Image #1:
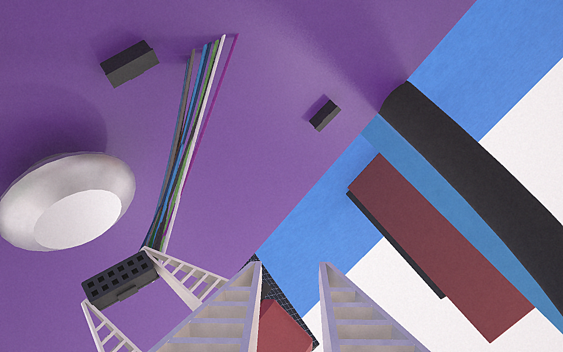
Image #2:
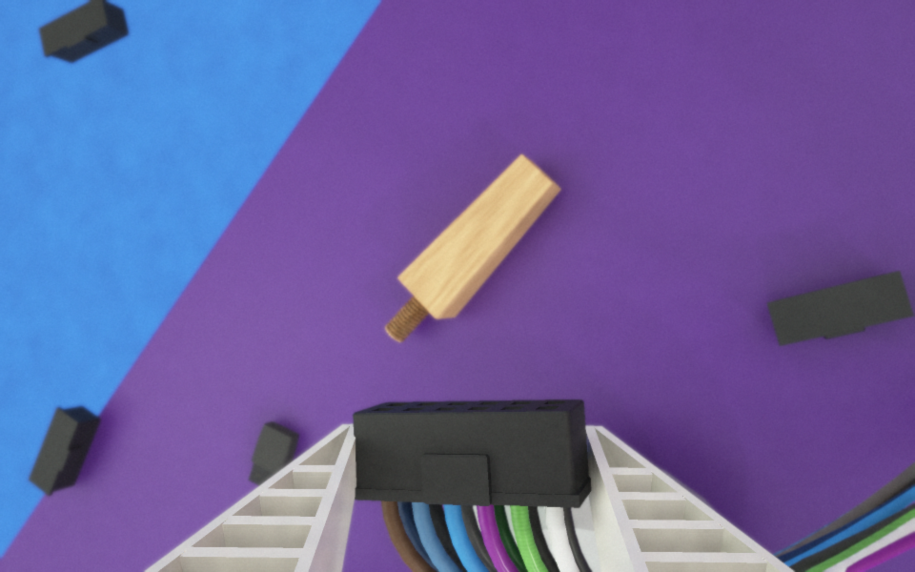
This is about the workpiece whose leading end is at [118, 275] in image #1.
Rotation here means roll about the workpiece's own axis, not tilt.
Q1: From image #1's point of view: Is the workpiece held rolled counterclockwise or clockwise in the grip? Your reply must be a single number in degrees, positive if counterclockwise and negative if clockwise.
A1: -18.7
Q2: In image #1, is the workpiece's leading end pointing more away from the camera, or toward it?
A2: Toward
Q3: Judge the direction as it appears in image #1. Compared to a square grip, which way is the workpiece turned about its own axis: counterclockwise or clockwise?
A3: Clockwise
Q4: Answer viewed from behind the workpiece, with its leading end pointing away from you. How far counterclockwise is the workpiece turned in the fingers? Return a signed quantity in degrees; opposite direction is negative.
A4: 18.7
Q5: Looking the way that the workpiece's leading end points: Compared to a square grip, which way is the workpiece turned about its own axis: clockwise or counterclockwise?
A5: Counterclockwise
